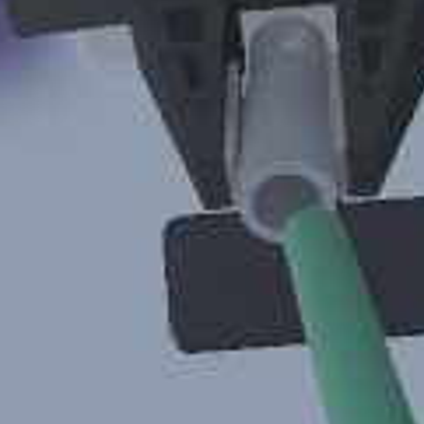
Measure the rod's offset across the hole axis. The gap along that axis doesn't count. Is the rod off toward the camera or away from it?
toward
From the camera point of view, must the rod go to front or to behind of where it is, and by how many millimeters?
To behind, 1.3 mm
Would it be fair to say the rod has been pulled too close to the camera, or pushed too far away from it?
pulled
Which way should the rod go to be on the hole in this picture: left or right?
left
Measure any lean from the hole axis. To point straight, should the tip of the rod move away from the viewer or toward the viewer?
toward
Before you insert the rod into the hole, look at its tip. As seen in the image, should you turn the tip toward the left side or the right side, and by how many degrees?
The right side, 6 degrees
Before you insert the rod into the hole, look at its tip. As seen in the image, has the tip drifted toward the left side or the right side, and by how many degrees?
The left side, 6 degrees
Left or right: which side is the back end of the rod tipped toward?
Right
